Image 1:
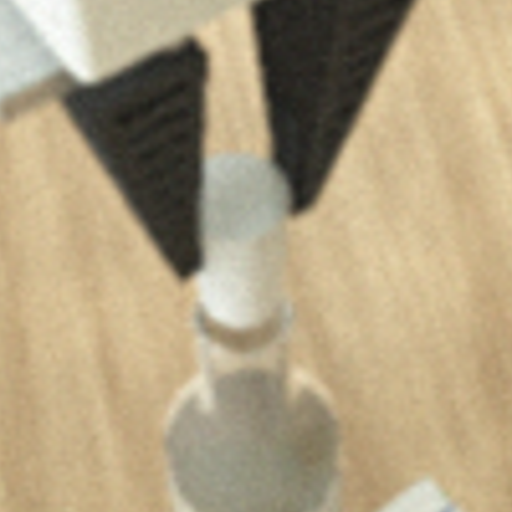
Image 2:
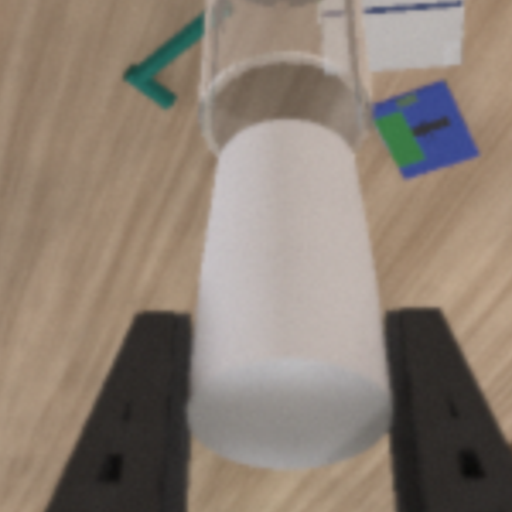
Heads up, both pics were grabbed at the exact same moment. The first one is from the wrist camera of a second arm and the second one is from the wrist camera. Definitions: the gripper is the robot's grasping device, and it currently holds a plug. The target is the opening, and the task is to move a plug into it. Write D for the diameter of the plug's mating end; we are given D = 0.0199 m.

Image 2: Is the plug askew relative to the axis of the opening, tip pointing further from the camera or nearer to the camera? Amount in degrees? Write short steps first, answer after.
Tip at x=286, y=170
30 mm back along its center line: x=288, y=371
If it were straight, that would be at x=289, y=371
The difference has a component of 0.0 px nearer to the camera
At about 5.34 px/mm, that's 0.0 / 5.34 = 0.0 mm
Its back end leans asin(0.0 / 30) = 0° that way
Answer: 0°
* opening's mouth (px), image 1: x=243, y=313
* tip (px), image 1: x=242, y=292
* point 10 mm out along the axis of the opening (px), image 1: x=241, y=289
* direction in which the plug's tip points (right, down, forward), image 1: [0.00, 0.45, 0.89]
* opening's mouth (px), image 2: x=285, y=122
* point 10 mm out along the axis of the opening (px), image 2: x=286, y=176
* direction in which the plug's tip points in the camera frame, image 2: [0.00, -0.73, 0.68]
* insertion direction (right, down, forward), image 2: [0.00, -0.73, 0.68]
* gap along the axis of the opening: 8.9 mm
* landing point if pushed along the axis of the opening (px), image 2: x=285, y=122
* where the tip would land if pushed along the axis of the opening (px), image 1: x=243, y=313
